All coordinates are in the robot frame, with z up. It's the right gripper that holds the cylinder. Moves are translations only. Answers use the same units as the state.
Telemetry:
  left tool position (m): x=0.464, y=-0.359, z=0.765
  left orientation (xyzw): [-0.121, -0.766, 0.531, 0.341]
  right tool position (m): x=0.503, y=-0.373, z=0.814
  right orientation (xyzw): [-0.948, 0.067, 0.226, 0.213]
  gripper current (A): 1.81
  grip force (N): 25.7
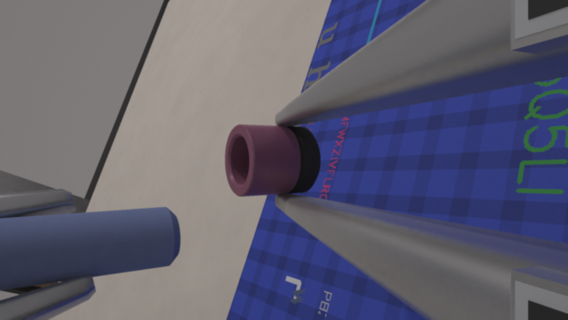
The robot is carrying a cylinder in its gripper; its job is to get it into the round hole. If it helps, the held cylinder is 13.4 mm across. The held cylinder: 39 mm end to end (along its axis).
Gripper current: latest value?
1.81 A
